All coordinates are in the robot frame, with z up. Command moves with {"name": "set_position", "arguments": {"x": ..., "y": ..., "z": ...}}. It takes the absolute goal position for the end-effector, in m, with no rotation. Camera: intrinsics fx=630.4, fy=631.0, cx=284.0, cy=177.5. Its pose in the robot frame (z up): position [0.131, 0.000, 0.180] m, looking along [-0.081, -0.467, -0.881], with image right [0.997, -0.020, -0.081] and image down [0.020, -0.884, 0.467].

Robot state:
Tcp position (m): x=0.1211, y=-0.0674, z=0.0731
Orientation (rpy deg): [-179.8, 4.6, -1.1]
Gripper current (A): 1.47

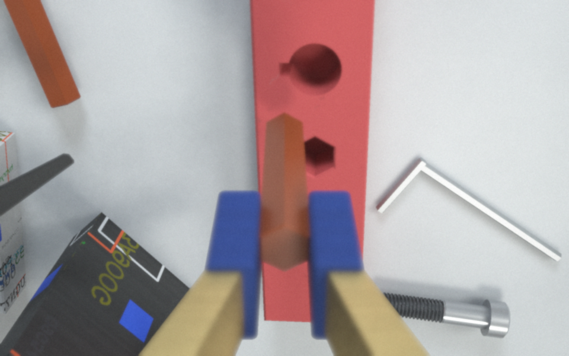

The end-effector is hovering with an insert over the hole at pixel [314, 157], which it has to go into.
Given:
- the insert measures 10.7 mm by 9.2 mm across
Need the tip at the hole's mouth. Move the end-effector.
{"name": "set_position", "arguments": {"x": 0.1284, "y": -0.0806, "z": 0.0612}}
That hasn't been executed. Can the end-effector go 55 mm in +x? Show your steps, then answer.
Now at x=0.1211, y=-0.0674, z=0.0731
Move by x=0.0550, y=0.0000, z=0.0000
x: 0.1211 + 0.0550 = 0.1761
y: -0.0674 + 0.0000 = -0.0674
z: 0.0731 + 0.0000 = 0.0731
So: {"name": "set_position", "arguments": {"x": 0.1761, "y": -0.0674, "z": 0.0731}}
